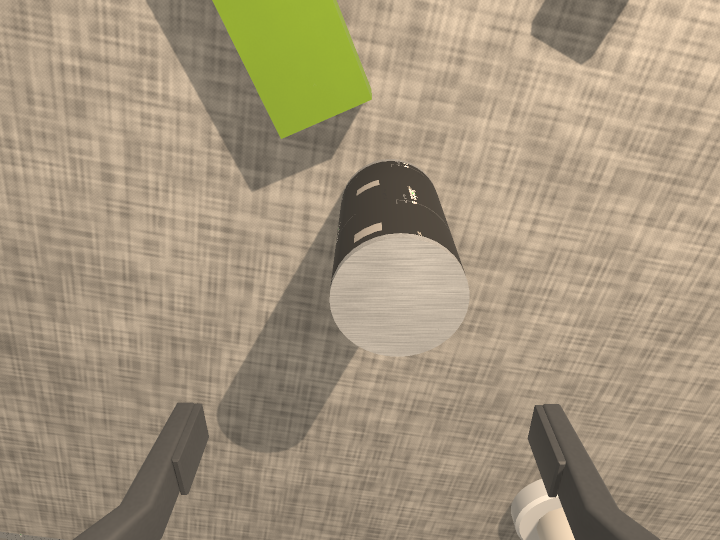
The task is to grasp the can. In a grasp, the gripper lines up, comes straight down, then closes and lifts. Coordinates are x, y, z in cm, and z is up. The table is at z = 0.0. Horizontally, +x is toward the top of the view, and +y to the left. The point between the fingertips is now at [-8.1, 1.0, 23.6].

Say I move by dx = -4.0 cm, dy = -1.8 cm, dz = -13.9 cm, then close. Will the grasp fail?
No.

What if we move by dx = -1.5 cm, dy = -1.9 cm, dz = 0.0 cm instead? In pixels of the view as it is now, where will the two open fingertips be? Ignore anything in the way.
[287, 462] and [595, 464]

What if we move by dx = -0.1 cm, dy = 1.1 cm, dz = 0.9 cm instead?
[146, 453] and [491, 455]
